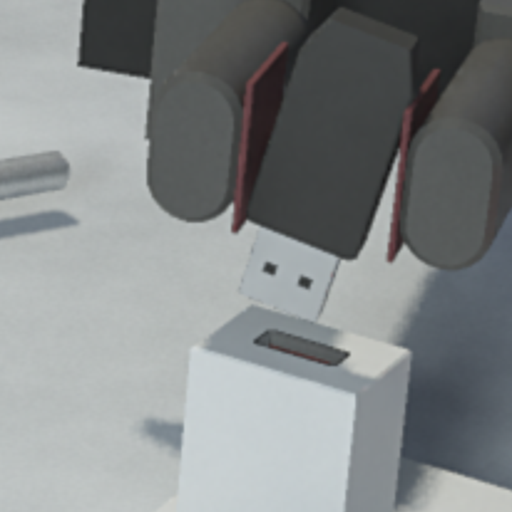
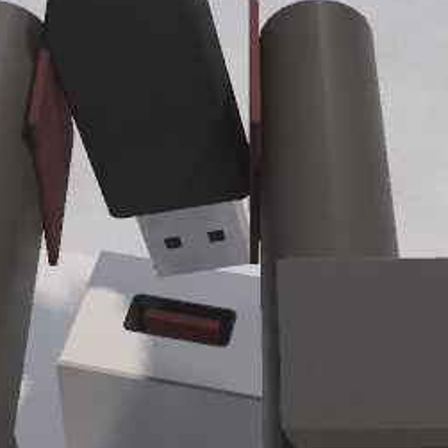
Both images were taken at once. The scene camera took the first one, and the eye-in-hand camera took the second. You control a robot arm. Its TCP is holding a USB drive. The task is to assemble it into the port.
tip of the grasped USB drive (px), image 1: [279, 302]
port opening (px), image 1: [301, 348]
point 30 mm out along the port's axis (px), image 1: [321, 155]
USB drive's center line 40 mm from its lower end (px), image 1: [364, 60]
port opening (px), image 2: [180, 320]
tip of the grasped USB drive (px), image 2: [206, 258]
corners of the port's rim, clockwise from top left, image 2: [136, 295], [234, 312], [225, 345], [125, 327]
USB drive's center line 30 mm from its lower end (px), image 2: [143, 70]
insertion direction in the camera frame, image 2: [-0.02, 0.78, 0.62]
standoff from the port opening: 7.9 mm
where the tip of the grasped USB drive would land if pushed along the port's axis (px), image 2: [206, 300]
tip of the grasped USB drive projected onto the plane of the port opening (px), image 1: [275, 352]

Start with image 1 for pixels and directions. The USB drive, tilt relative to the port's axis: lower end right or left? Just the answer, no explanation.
left

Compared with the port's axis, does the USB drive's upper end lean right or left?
right

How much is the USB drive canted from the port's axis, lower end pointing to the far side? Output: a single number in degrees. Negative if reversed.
5

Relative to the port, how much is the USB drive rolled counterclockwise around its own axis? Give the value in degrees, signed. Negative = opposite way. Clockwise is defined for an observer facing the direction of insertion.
13

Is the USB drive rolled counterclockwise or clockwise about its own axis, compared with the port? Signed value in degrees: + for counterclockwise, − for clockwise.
13

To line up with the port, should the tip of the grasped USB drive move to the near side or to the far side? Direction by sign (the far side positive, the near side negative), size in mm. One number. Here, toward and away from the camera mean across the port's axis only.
2.4

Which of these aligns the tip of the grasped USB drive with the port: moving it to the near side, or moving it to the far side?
far side

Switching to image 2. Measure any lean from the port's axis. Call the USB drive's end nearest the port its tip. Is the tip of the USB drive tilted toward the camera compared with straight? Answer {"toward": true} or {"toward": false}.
{"toward": true}
